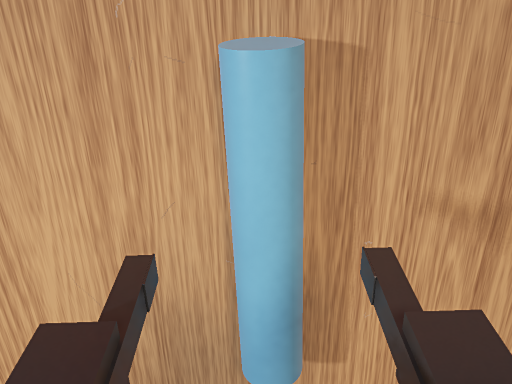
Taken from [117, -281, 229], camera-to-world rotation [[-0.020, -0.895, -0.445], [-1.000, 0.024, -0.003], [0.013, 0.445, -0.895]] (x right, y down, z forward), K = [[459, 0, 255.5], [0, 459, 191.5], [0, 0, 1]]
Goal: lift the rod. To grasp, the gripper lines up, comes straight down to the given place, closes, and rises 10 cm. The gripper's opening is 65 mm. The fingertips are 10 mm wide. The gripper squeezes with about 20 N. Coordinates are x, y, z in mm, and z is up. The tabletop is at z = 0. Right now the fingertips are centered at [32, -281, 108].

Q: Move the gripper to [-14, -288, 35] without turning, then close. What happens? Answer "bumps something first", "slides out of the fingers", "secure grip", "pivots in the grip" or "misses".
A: slides out of the fingers

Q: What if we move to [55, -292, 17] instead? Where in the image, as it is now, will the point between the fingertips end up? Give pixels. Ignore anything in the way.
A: [277, 110]

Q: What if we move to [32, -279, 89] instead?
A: [252, 231]

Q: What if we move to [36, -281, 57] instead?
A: [256, 181]

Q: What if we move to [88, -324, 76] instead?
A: [383, 59]

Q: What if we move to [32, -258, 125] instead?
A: [176, 300]

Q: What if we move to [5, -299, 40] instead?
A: [294, 224]
